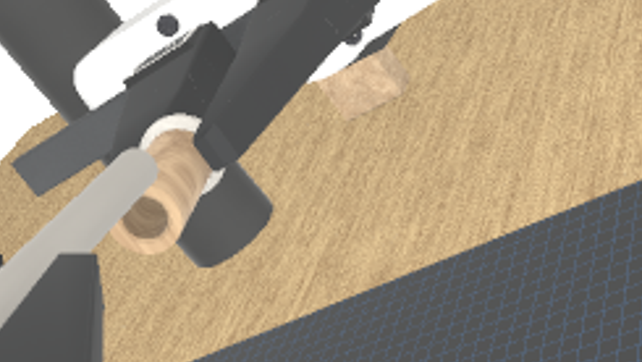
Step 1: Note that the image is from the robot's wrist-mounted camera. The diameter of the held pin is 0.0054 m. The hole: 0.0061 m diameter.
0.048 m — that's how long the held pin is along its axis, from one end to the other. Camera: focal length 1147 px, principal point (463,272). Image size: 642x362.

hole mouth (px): (144,219)
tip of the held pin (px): (137,168)
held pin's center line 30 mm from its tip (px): (45,262)
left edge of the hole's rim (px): (121,219)
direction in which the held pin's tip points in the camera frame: [0.07, -0.42, 0.91]
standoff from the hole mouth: 0 mm
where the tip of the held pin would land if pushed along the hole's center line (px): (138,167)
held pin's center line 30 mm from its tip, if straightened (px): (72,261)

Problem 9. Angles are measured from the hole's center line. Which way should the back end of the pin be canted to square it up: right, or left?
It should be canted right.

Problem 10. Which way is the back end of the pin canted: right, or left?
It's canted left.

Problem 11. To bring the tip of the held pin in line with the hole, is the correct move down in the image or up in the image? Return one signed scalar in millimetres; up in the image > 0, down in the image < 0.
-7

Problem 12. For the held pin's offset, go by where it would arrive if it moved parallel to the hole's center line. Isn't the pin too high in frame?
Yes

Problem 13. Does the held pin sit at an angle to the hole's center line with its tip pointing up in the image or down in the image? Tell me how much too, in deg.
up, 0.3°
